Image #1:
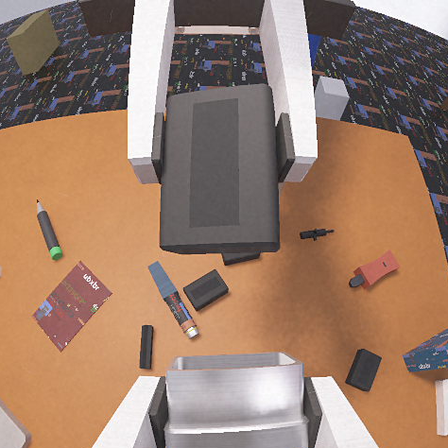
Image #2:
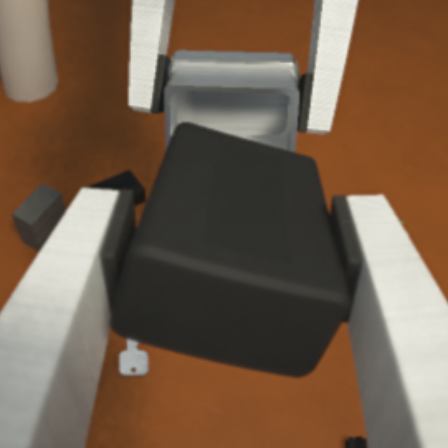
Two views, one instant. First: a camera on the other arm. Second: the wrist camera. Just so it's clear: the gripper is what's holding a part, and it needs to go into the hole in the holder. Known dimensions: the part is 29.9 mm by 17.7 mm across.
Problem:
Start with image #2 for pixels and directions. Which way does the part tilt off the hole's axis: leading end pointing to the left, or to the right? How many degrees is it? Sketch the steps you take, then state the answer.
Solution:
Leading end at (237, 175)
30 mm back along its center line: (231, 261)
If it were straight, that would be at (234, 272)
The difference has a component of 3.6 px to the left
At about 6.45 px/mm, that's 3.6 / 6.45 = 0.6 mm
Its tail end leans asin(0.6 / 30) = 1° that way, so its leading end points to the right
=> 1° right
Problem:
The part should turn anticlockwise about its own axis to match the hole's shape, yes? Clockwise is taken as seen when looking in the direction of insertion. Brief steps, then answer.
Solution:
Across its leading end, its midline runs from (171, 156) to (301, 192)
Matched to the hole, that would run from (169, 171) to (305, 176)
So it's rolled about 15° clockwise
=> yes
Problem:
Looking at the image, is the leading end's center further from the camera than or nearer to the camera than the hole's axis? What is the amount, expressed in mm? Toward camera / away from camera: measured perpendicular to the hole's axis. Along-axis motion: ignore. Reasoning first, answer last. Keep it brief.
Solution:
Image #2: leading end at (237, 175), hole at (231, 126)
Image #1: leading end at (222, 250), hole at (232, 360)
Let g be the gap along the axis, d the offset away from image #2's camera, and s the offset to the right in image #2
s ≈ 1.9 mm
In image #2 it looks 10.1 mm out along the axis: 0.45 g + 0.89 d - 0.01 s = 10.1
In image #1 it looks 28.3 mm out along the axis: 0.98 g + 0.19 d - 0.01 s = 28.3
Solving: g = 29.6 mm, d = -3.6 mm
=> 3.6 mm nearer
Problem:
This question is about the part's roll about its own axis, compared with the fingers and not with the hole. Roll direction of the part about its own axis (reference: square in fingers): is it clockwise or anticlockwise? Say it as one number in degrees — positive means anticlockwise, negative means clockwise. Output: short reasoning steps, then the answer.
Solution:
Across its leading end, its midline runs from (171, 156) to (301, 192)
Square in the fingers, that would run from (169, 172) to (305, 176)
So it's rolled about 16° clockwise
=> -16
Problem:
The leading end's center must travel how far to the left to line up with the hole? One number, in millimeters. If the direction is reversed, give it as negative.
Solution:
1.9
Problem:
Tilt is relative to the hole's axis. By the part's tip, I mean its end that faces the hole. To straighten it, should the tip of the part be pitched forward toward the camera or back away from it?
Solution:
The tip should be pitched forward toward the camera.
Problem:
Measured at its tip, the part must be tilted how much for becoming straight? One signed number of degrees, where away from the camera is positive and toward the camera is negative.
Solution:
-5°
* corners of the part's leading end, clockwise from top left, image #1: (160, 249), (274, 246), (277, 252), (182, 254)
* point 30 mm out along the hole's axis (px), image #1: (228, 250)
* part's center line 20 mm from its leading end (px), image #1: (222, 178)
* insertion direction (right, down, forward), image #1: [0.03, 1.00, -0.07]
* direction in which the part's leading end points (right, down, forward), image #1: [0.01, 1.00, 0.01]
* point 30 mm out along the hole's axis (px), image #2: (227, 189)
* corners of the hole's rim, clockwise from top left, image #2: (169, 90), (294, 93), (289, 159), (171, 155)
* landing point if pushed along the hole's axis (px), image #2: (239, 114)
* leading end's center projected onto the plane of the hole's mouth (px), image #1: (225, 363)
